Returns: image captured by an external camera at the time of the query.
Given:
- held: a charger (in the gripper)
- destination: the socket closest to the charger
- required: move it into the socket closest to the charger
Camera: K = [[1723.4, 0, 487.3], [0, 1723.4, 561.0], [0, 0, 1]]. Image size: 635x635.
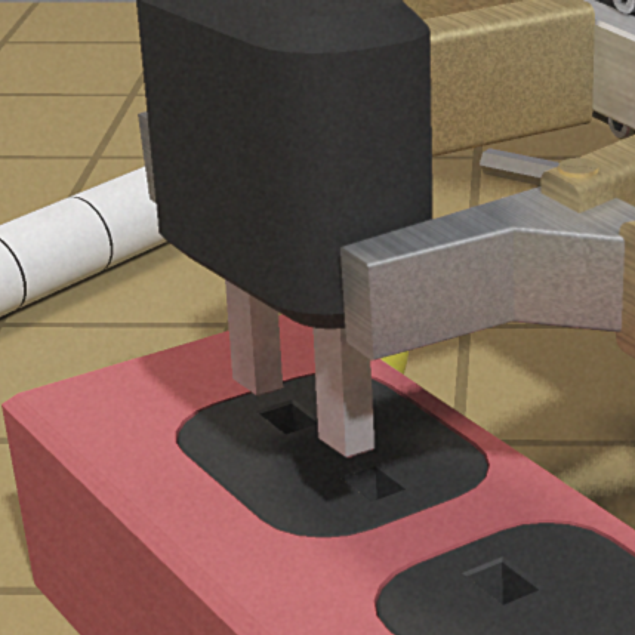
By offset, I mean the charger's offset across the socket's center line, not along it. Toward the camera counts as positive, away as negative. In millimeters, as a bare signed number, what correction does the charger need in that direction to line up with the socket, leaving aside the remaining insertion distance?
-11.5
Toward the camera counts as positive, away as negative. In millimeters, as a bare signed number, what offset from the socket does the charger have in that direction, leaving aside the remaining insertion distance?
11.5
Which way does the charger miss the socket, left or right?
left
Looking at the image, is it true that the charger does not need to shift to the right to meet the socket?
No
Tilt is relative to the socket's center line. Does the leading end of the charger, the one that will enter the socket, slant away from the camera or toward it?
toward
